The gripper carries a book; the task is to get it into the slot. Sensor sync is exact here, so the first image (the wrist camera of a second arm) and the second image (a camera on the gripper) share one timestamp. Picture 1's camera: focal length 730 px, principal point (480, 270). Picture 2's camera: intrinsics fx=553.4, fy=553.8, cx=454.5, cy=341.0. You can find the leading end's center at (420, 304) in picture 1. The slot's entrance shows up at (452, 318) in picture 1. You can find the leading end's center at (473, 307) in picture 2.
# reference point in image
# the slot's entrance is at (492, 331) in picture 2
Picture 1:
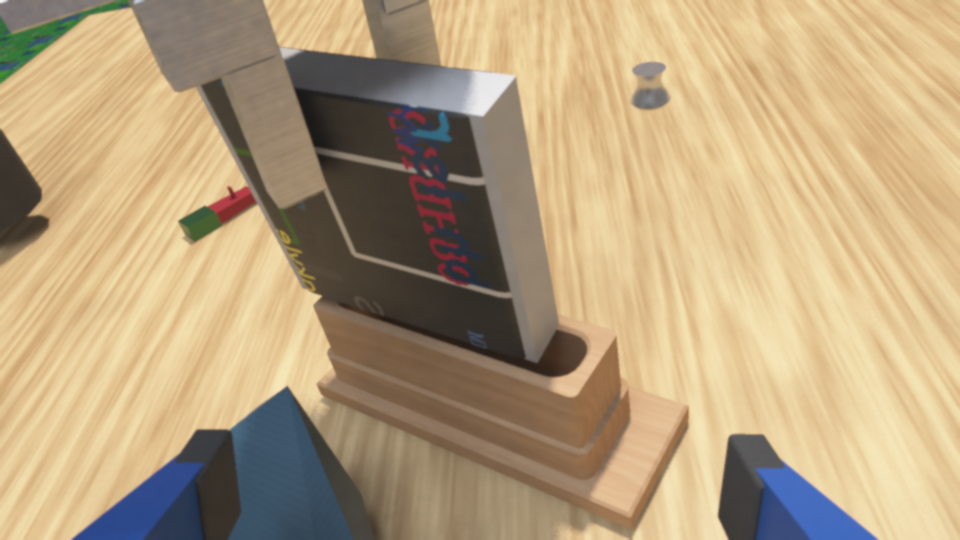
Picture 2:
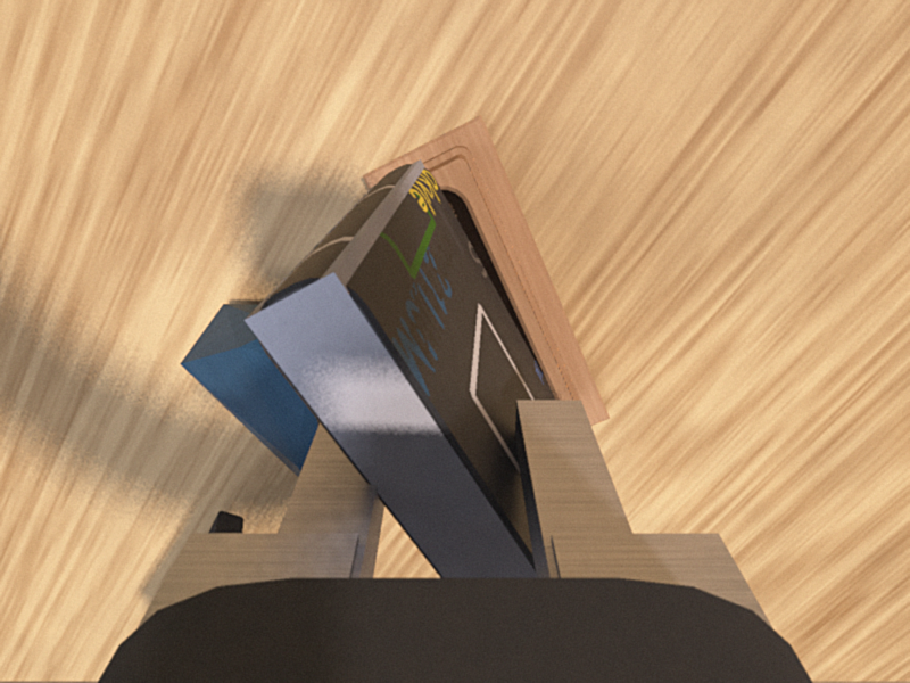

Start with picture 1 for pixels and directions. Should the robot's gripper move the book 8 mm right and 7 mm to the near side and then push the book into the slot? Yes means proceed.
No. Tilt the book's rear end 2.0 degrees right and 6.9 degrees to the far side, pivoting on its leading end. Turn it 3.2 degrees clockwise, as seen from its rear end. Then make that move, and push it straight in.
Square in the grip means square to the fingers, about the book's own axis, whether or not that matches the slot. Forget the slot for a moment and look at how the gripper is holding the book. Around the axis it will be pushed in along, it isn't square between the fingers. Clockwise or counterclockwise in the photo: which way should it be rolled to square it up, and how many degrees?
clockwise, 28.9 degrees
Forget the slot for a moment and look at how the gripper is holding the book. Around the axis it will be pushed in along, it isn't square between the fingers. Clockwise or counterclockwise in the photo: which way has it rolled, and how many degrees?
counterclockwise, 28.9 degrees
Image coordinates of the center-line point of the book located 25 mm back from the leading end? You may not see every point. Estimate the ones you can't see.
(399, 246)
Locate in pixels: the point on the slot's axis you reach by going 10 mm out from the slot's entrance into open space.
(445, 293)
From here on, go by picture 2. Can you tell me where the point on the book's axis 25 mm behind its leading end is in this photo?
(468, 348)
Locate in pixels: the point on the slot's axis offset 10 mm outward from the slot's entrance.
(494, 344)
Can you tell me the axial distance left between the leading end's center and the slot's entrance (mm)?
3
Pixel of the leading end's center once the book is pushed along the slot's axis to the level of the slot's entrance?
(473, 303)
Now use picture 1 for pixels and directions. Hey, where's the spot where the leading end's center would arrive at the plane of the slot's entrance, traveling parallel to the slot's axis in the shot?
(423, 312)
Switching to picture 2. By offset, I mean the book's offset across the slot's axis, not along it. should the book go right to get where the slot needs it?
yes
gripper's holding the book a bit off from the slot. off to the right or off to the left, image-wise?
to the left
